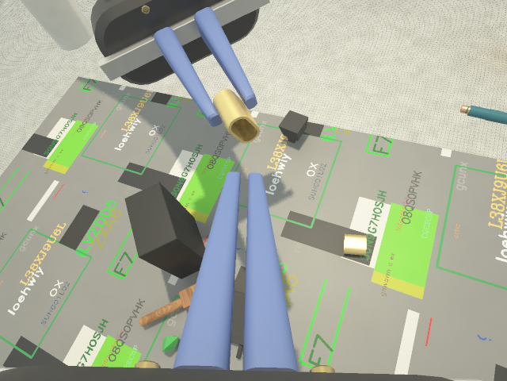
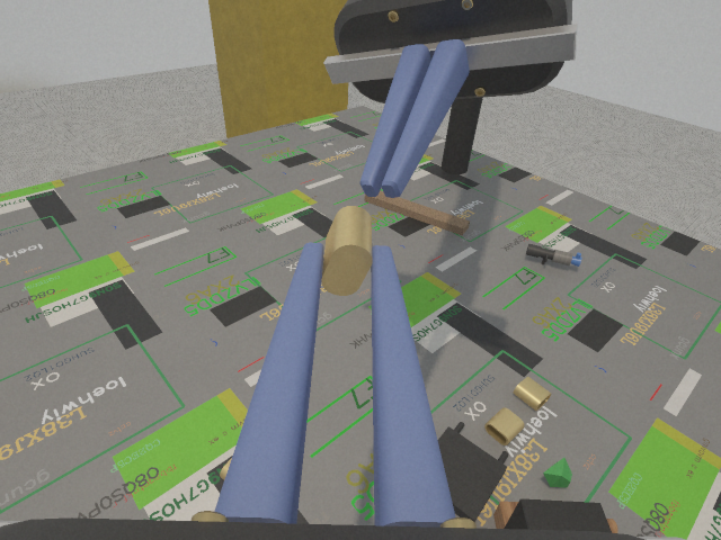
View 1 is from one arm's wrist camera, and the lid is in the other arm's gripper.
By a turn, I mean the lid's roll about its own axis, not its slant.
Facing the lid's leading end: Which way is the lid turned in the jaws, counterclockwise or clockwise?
Counterclockwise
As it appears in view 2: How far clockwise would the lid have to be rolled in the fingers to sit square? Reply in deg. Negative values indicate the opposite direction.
-19
